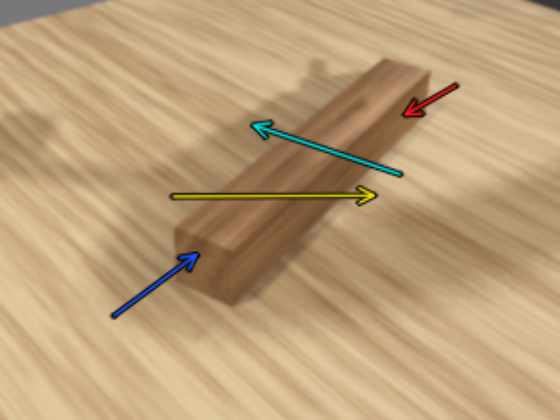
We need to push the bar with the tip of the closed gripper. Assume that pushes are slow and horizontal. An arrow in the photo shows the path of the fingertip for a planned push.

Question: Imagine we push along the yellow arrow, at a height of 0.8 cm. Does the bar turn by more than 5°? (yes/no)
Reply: yes
